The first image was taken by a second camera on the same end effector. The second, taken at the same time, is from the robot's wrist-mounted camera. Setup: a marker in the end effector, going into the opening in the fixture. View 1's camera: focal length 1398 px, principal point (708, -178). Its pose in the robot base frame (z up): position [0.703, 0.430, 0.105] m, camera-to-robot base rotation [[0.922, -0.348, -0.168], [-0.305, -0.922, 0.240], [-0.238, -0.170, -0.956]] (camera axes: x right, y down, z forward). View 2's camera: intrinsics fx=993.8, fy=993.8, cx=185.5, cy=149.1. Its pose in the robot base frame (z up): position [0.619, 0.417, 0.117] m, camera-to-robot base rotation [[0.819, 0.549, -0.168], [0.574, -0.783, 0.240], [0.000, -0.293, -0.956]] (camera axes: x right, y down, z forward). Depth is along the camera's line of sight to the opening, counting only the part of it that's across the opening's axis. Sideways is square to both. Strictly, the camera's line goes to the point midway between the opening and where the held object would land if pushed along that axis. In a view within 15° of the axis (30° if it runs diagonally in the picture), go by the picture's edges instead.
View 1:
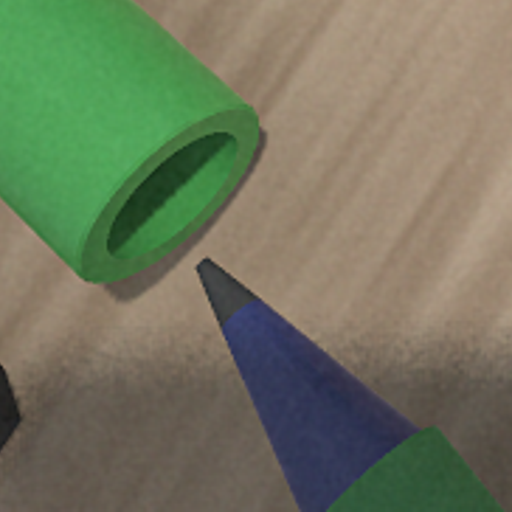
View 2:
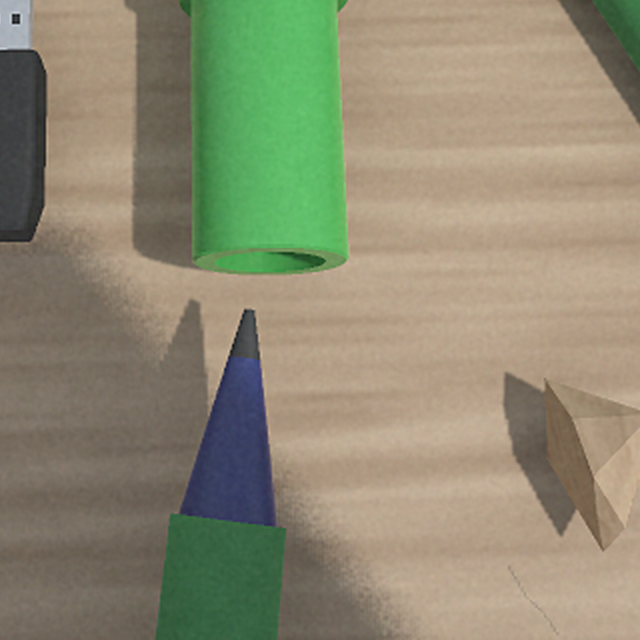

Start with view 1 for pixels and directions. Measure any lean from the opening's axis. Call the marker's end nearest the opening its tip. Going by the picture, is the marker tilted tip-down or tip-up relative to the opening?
tip-up
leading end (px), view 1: (202, 263)
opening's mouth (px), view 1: (174, 195)
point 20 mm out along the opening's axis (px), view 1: (307, 321)
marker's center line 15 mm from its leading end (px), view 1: (287, 375)
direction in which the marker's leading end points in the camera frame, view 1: [-0.69, -0.64, 0.34]
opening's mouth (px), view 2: (270, 262)
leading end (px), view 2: (249, 310)
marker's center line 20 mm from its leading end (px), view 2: (234, 453)
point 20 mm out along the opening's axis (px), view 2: (273, 402)
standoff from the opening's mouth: 7 mm
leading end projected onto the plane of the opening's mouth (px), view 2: (248, 262)
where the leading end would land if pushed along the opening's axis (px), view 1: (157, 220)
